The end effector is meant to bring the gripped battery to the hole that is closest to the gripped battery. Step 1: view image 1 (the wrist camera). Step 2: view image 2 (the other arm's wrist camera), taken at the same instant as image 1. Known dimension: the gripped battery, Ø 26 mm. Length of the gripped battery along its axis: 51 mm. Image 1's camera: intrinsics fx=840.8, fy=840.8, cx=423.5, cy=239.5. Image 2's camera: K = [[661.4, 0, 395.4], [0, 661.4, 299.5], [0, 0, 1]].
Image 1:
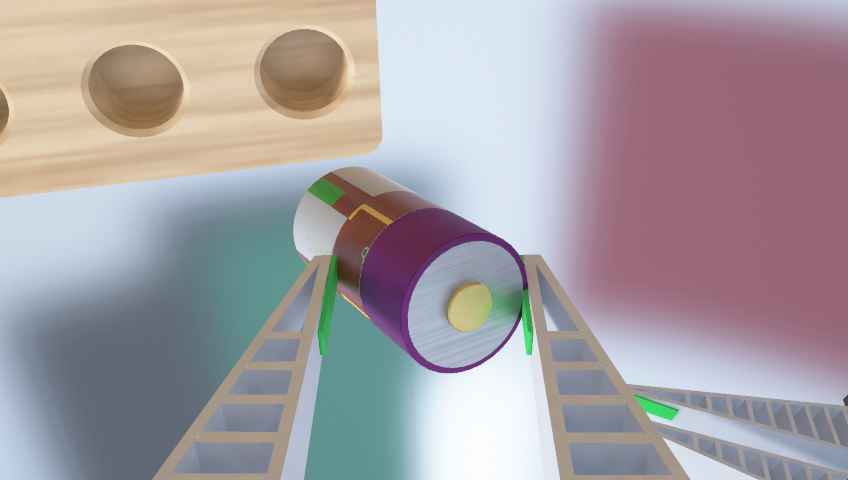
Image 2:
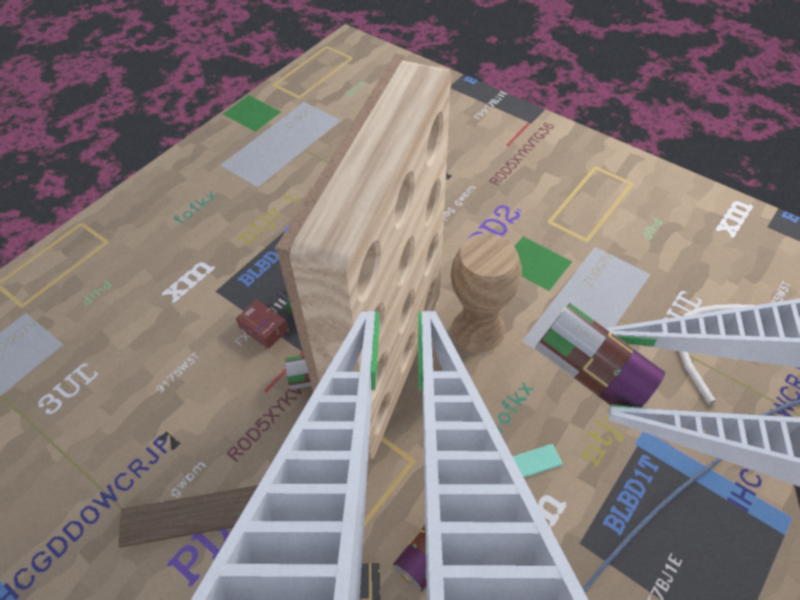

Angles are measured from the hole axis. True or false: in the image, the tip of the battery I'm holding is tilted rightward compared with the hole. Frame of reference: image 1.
False
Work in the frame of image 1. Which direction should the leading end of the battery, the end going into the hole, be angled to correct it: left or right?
right
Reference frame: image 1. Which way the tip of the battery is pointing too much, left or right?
It points too much to the left.
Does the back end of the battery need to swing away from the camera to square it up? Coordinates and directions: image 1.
Yes
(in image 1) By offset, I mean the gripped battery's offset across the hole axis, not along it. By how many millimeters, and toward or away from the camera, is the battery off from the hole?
1.0 mm toward the camera.
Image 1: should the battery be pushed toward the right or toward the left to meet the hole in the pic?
toward the left
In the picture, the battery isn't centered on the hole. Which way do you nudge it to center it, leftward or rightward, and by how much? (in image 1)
Leftward, 1.4 mm
